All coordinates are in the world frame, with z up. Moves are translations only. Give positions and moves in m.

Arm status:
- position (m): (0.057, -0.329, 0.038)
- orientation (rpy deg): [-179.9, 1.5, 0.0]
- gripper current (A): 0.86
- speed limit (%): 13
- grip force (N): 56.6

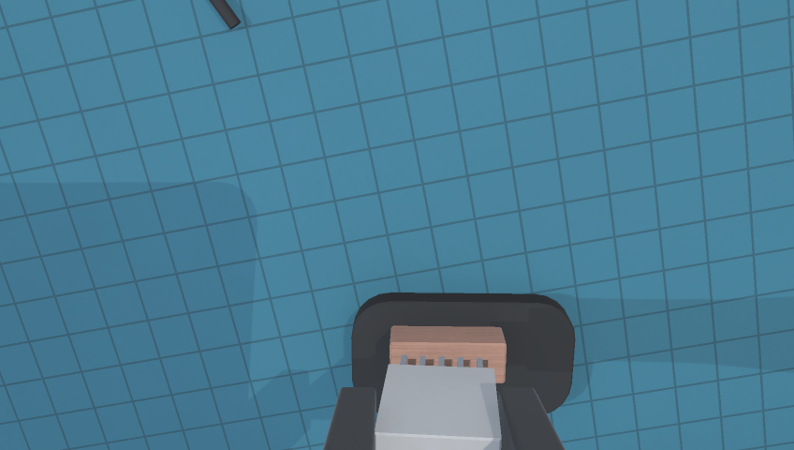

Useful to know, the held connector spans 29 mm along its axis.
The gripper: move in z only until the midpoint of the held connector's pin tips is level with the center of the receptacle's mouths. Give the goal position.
(0.057, -0.329, 0.033)
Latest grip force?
56.6 N
